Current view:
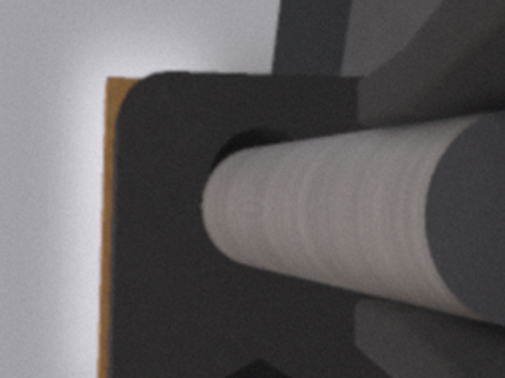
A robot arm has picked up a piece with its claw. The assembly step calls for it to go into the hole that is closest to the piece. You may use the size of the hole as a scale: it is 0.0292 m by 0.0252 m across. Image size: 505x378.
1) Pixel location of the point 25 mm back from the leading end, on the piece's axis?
[301, 208]

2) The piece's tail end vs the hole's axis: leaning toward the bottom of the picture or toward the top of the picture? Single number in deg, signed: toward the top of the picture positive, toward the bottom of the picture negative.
-1

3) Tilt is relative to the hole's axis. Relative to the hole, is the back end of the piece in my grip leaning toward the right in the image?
Yes

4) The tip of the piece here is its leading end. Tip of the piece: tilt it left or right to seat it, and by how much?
Right by 7°

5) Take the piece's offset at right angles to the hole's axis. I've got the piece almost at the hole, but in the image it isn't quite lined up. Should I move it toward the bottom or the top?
top

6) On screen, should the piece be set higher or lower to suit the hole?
higher

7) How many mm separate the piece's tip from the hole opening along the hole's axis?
Can't tell exactly when looking along the axis: probably 4 to 28 mm. A look from the side would settle it.

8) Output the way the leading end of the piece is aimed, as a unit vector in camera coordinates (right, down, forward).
[-0.19, 0.03, 0.98]

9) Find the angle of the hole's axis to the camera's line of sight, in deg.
11

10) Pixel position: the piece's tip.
[259, 206]

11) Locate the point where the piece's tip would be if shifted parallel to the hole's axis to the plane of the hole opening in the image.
[242, 206]

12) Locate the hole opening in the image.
[262, 181]
